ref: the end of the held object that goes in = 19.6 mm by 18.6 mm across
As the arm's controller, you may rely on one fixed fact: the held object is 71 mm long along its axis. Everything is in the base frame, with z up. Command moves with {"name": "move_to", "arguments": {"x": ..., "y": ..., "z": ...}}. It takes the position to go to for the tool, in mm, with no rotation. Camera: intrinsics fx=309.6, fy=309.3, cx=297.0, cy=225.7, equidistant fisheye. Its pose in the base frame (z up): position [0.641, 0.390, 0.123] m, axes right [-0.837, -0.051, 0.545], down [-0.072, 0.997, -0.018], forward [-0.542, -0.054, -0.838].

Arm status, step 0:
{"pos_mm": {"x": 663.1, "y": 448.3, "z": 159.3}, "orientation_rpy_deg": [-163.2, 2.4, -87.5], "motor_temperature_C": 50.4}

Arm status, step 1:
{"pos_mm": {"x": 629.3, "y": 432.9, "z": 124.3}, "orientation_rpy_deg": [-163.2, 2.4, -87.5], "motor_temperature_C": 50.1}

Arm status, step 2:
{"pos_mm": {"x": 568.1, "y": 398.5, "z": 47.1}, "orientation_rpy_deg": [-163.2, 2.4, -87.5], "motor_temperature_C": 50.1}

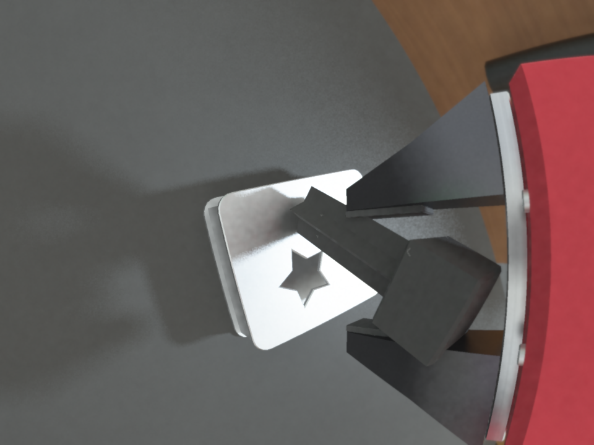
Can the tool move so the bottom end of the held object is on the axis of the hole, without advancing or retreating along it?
{"name": "move_to", "arguments": {"x": 565.3, "y": 424.8, "z": 47.1}}

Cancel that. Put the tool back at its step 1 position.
{"name": "move_to", "arguments": {"x": 629.3, "y": 432.9, "z": 124.3}}
